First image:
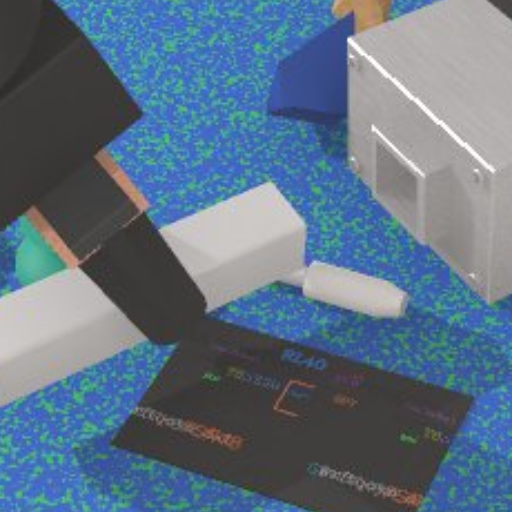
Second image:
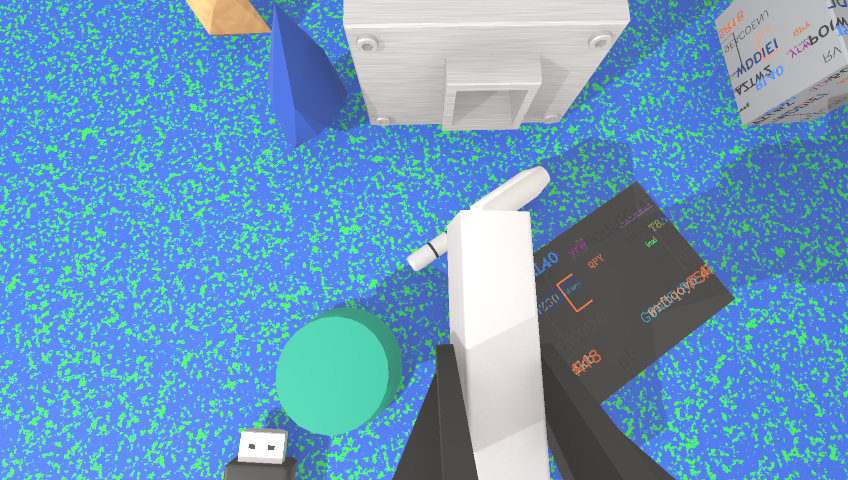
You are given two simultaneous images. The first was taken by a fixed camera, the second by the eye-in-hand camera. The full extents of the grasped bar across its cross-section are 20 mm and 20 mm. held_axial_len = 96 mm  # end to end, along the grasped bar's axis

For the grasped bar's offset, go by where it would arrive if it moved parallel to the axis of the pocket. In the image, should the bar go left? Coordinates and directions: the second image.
No

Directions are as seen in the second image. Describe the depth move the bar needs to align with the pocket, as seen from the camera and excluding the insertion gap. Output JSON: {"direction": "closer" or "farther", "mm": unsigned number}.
{"direction": "farther", "mm": 1.9}

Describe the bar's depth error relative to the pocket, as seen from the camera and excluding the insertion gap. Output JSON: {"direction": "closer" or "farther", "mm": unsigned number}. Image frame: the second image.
{"direction": "closer", "mm": 1.9}
